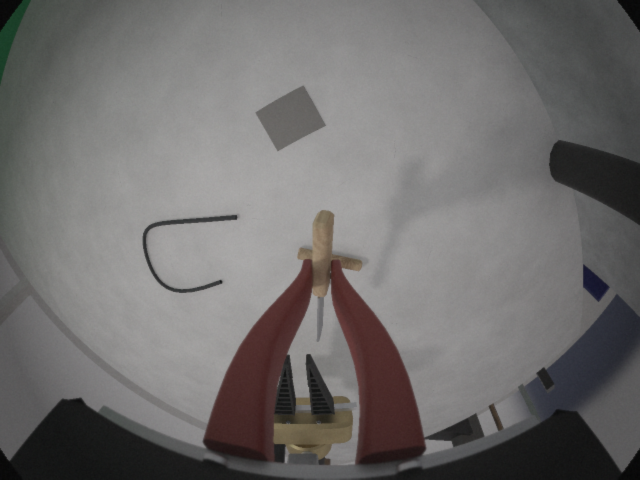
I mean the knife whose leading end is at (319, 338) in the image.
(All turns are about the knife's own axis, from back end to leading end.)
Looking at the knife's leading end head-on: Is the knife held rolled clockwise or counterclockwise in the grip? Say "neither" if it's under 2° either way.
counterclockwise
